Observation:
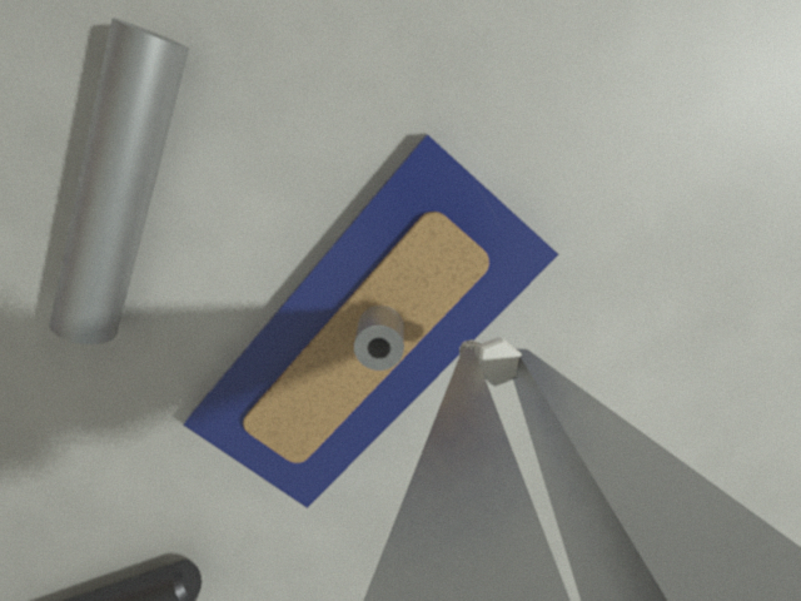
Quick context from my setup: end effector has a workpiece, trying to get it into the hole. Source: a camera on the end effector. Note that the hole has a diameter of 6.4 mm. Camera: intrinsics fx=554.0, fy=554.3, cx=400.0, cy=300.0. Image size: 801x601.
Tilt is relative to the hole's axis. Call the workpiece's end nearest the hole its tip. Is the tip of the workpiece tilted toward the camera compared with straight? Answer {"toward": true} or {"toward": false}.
{"toward": false}
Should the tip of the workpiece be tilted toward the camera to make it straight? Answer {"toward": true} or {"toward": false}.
{"toward": true}
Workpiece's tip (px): [469, 351]
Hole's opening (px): [379, 348]
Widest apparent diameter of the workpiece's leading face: 22 px
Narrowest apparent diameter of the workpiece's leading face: 21 px
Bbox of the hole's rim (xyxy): [367, 337, 390, 358]
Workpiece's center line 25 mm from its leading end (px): [499, 363]
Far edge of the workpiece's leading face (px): [471, 361]
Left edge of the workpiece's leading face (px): [459, 352]
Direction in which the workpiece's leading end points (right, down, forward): [-0.14, -0.01, 0.99]
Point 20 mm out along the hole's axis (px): [375, 384]
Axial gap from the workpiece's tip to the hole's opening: 2.5 mm
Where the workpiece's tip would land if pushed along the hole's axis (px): [468, 347]
